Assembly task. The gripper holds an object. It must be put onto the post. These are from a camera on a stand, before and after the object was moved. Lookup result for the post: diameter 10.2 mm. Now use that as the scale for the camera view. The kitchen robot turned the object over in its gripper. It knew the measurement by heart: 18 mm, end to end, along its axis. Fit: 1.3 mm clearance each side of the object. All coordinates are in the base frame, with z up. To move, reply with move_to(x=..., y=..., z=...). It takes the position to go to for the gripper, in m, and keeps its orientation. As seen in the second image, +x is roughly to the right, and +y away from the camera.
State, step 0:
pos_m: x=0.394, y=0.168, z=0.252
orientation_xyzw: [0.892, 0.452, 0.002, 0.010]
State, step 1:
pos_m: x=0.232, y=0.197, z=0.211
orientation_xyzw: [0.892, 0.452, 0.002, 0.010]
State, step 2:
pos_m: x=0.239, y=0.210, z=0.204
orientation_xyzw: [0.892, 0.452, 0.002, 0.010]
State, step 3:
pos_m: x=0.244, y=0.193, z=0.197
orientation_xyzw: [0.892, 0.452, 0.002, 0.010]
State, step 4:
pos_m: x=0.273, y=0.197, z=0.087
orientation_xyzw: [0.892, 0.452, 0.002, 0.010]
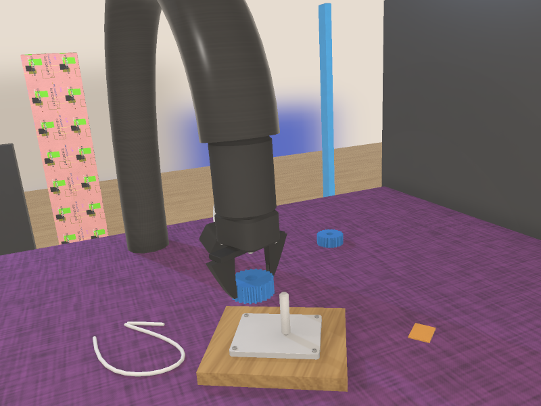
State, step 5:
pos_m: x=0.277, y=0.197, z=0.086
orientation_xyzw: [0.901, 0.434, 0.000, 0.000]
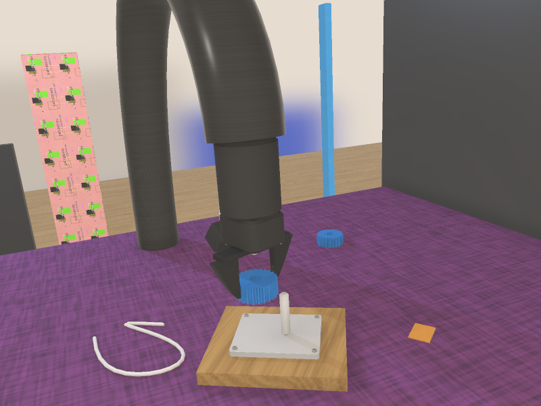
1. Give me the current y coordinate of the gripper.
0.197

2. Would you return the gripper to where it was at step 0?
move_to(x=0.394, y=0.168, z=0.252)

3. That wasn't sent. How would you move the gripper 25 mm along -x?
move_to(x=0.252, y=0.197, z=0.086)
